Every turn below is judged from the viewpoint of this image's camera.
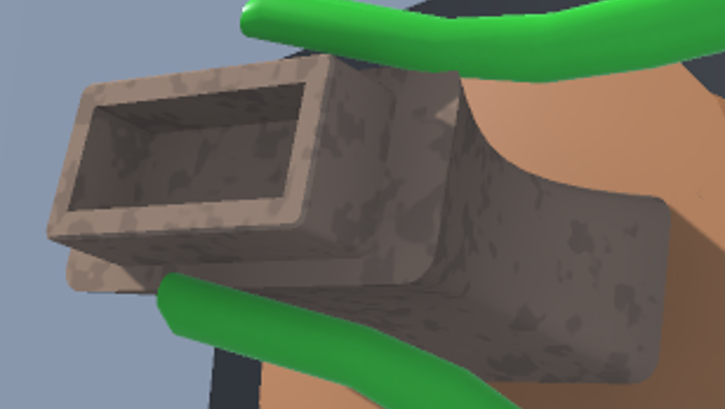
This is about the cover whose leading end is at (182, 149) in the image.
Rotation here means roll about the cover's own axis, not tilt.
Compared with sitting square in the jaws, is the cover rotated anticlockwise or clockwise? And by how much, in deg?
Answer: 13 deg anticlockwise
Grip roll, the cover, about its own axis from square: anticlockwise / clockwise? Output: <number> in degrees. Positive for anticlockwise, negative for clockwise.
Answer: +13
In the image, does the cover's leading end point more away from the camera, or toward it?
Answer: toward
